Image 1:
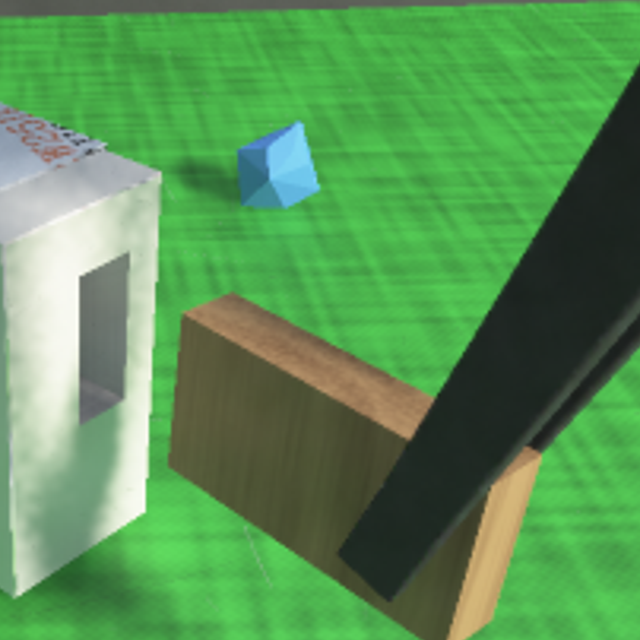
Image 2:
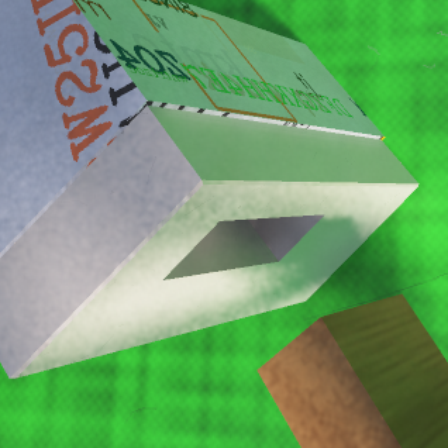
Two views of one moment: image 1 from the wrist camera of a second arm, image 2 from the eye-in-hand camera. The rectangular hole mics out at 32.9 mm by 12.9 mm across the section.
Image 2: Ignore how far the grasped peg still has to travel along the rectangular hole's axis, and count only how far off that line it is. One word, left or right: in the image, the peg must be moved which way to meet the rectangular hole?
left

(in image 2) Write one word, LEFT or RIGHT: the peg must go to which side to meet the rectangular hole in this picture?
LEFT

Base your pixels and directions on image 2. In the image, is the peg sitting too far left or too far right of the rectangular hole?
Right

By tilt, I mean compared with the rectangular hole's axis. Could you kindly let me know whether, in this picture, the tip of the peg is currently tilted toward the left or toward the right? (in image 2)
The tip is tilted toward the right.

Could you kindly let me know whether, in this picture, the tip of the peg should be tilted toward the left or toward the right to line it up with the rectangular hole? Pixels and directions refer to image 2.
The tip should be tilted toward the left.

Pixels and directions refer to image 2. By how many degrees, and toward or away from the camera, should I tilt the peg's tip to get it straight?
2 degrees, away from the camera.

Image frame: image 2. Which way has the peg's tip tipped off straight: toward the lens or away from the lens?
Toward the lens, by 2°.
